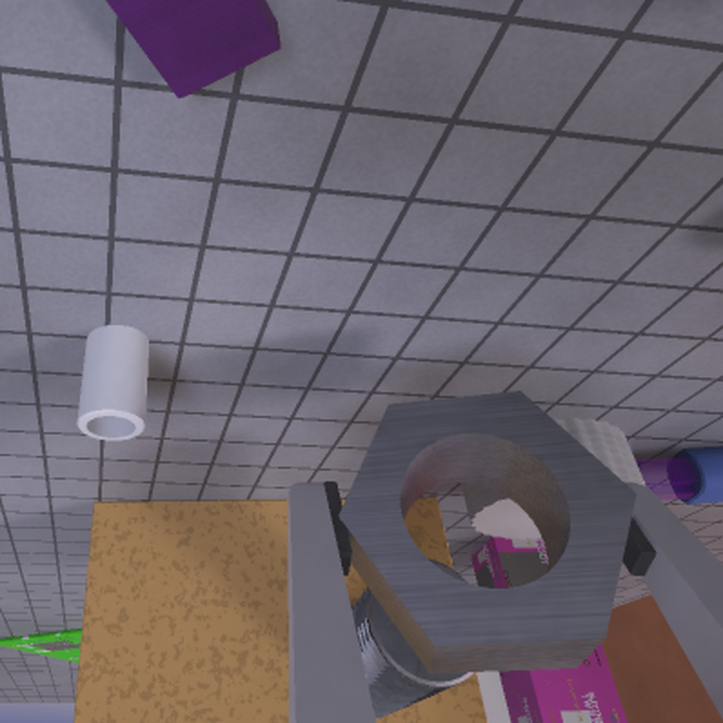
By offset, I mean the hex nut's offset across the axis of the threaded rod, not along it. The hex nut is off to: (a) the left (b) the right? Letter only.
b

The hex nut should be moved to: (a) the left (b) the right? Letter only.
a

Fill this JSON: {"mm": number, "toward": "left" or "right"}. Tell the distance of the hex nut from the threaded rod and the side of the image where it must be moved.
{"mm": 4.1, "toward": "left"}

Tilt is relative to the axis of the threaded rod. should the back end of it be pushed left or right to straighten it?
right

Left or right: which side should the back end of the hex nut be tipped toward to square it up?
Right

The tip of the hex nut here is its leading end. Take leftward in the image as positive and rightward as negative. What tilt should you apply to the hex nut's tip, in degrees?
12.4°

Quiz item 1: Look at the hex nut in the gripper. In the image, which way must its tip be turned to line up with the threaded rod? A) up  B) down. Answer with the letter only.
A

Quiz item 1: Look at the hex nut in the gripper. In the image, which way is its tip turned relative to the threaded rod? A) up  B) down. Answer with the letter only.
B

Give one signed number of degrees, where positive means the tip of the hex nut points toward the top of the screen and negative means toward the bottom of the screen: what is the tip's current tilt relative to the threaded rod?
-2.7

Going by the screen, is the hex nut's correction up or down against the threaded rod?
The correction is down on the screen.

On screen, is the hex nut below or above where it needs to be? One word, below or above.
above

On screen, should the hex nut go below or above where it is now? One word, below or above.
below
